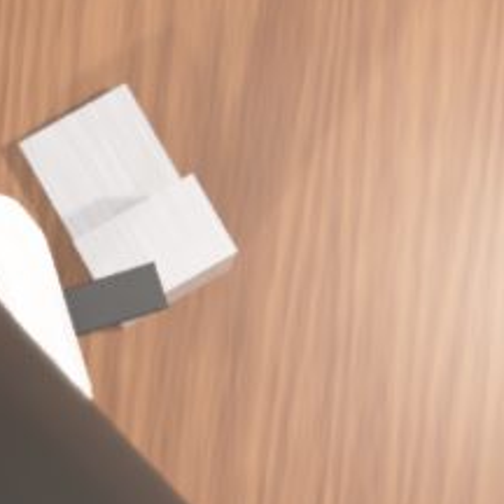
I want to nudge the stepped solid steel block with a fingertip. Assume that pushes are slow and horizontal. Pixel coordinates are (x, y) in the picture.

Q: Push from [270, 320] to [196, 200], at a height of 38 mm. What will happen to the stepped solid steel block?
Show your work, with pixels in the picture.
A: In the picture, it goes mostly up.
The center of mass is at [143, 234].
The push's line passes right of the center of mass.
Pushing up, right of the center of mass, turns it counterclockwise.
Answer: It slides, and turns counterclockwise by about 25° (seen from above).
